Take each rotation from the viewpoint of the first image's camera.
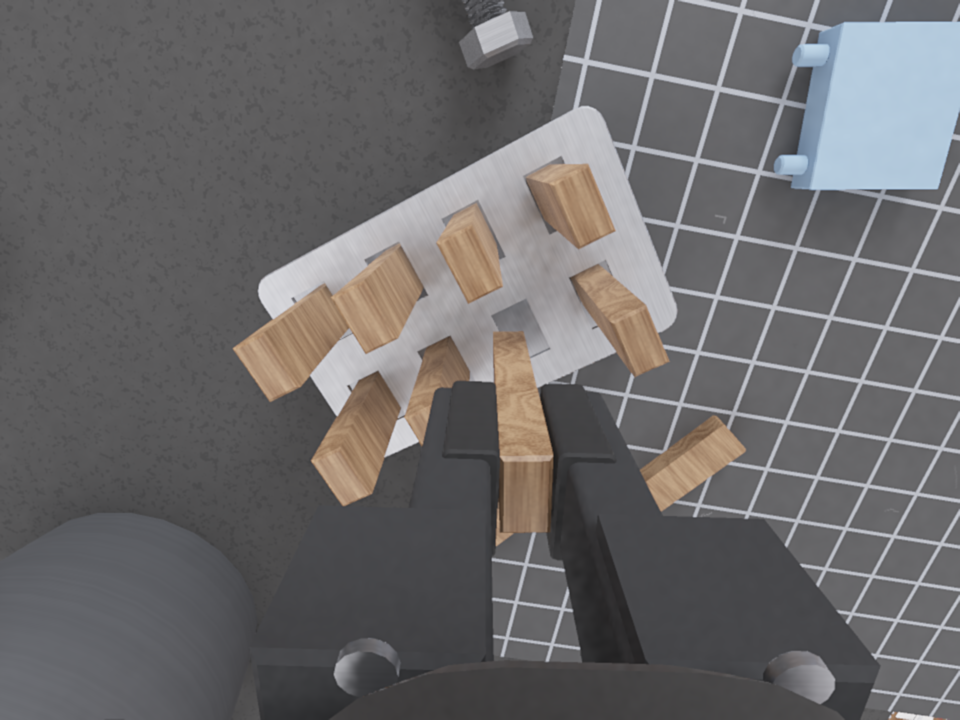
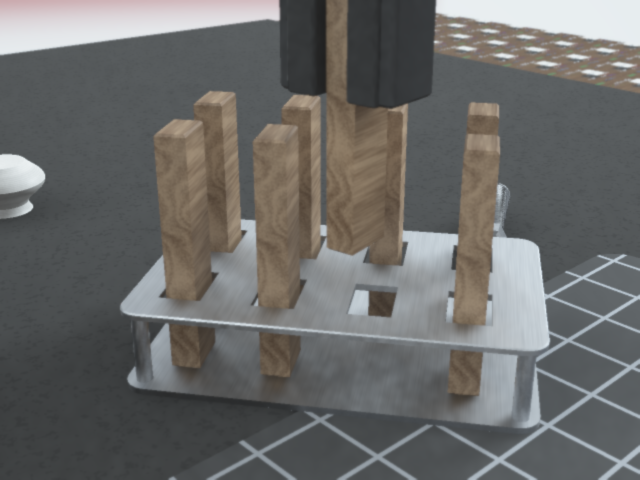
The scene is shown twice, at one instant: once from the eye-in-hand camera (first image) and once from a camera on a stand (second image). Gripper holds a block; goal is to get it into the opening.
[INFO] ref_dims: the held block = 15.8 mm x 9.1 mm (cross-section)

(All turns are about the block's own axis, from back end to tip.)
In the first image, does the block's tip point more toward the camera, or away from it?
Away
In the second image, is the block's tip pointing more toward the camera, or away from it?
Away
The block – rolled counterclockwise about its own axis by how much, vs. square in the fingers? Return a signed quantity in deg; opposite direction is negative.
3
